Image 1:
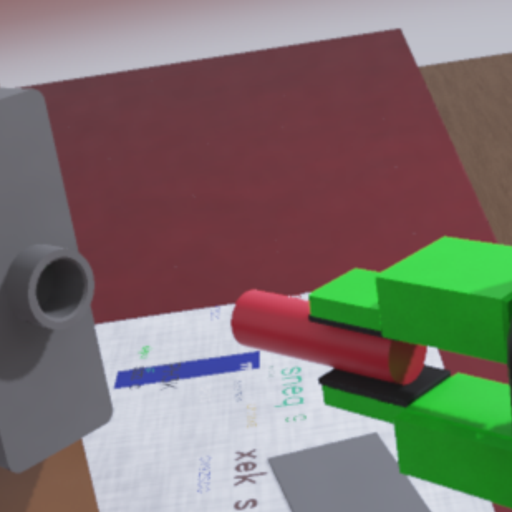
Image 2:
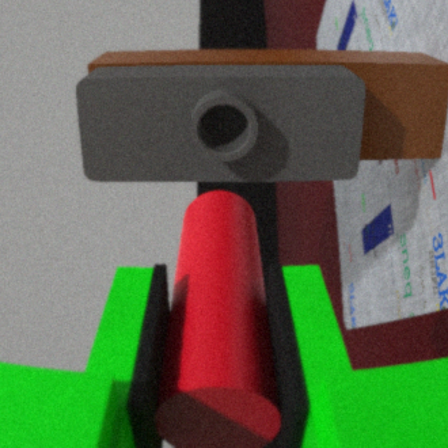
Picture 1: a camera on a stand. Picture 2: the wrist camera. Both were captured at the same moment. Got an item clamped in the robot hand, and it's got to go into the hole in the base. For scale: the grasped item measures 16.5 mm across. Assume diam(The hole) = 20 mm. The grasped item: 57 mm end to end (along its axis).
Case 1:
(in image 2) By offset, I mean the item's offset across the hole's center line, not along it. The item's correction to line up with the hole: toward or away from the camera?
Away
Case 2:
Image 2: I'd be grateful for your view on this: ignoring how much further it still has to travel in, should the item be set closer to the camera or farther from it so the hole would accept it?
farther
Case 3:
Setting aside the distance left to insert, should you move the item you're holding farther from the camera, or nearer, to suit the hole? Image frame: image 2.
Farther
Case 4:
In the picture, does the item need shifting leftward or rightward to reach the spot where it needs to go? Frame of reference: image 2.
It needs shifting rightward.
